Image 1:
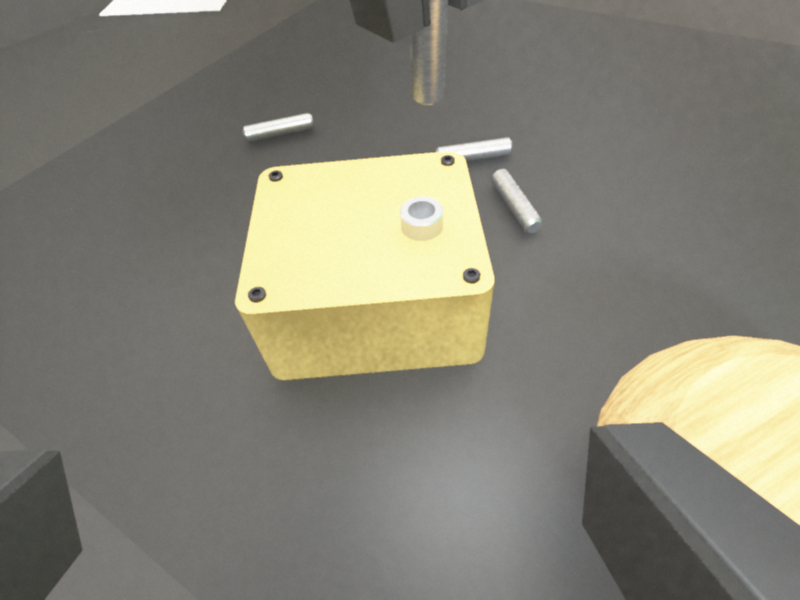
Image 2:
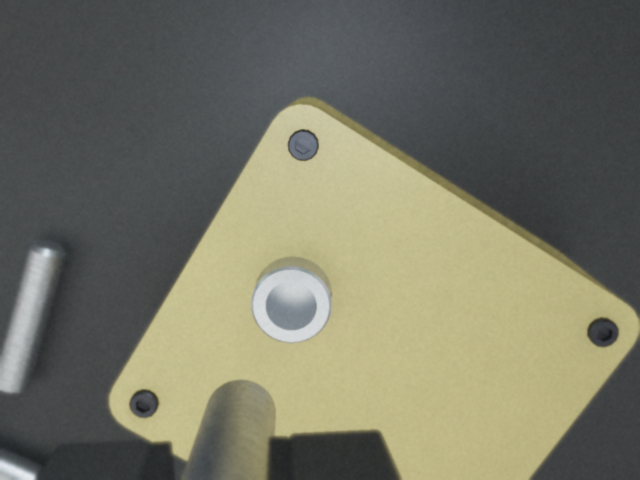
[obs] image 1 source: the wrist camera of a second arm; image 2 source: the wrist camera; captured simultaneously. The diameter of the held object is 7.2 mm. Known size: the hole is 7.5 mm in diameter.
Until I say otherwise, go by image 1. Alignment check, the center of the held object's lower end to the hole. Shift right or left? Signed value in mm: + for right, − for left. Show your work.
Leading end at (427, 97), hole at (421, 209)
Gap along the axis ≈ 29.7 mm
Pushed straight in, it lands at (429, 202)
Its miss has a component of 8.2 px right
Scale that way ≈ 3.74 px/mm
Offset = 8.2 / 3.74 = 2.2 mm
Answer: -2.2
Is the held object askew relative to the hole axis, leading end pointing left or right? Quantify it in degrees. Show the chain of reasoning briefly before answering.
Leading end at (427, 97)
10 mm back along its center line: (428, 55)
If it were straight, that would be at (426, 51)
The difference has a component of 1.3 px right
At about 4.87 px/mm, that's 1.3 / 4.87 = 0.3 mm
Its tail end leans asin(0.3 / 10) = 2° that way, so its leading end points left
Answer: 2° left
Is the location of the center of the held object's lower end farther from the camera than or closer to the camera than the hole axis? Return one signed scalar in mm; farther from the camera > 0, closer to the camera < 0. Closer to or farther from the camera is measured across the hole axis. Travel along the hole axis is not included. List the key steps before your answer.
Image 1: leading end at (427, 97), hole at (421, 209)
Image 2: leading end at (241, 410), hole at (291, 306)
Let g be the gap along the axis, d the offset away from image 1's camera, and s the offset to the right in image 1
s ≈ 2.2 mm
In image 1 it looks 24.5 mm out along the axis: 0.76 g + 0.65 d - 0.01 s = 24.5
In image 2 it looks 11.3 mm out along the axis: 0.33 g + 0.84 d - 0.43 s = 11.3
Solving: g = 29.8 mm, d = 2.9 mm
Answer: 2.9
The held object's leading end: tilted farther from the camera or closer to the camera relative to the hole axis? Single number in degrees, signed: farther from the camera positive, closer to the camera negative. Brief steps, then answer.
If it were straight, the held object would be seen about 61° from end-on
It's seen about 54° from end-on
Its tail end leans 61 - 54 = 7° closer to the camera, so its leading end points farther from the camera
Answer: 7
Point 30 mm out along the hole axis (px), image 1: (417, 104)
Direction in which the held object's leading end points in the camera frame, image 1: [0.04, 0.52, 0.85]
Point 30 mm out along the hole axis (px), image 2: (275, 400)
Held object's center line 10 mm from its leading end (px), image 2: (233, 449)
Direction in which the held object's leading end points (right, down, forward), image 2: [-0.04, -0.11, 0.99]
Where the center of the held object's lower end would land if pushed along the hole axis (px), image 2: (266, 314)
